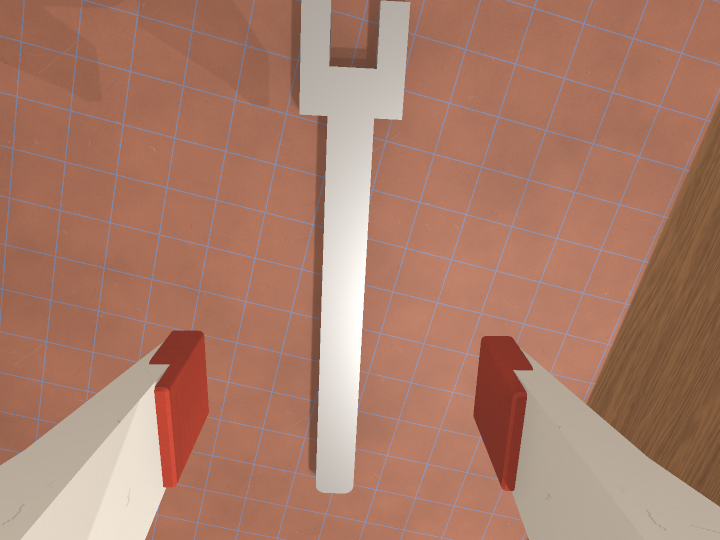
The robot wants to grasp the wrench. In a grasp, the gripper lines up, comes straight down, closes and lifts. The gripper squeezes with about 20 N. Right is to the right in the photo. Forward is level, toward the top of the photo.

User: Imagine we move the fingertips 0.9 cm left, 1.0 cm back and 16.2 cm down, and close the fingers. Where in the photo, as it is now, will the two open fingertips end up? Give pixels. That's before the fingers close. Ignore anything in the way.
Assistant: [272, 233] and [383, 236]

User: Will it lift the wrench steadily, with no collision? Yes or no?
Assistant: Yes

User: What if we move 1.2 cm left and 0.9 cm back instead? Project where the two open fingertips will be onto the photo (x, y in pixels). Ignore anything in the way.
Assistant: [151, 412] and [416, 416]

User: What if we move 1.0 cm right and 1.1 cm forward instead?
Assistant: [252, 325] and [528, 330]

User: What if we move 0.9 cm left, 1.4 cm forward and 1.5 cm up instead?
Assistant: [123, 339] and [448, 345]

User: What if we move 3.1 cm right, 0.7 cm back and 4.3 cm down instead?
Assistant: [355, 320] and [547, 324]

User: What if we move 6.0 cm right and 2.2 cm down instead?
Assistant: [476, 327] and [698, 331]

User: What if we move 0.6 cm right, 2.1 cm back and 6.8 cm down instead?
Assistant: [282, 332] and [446, 335]
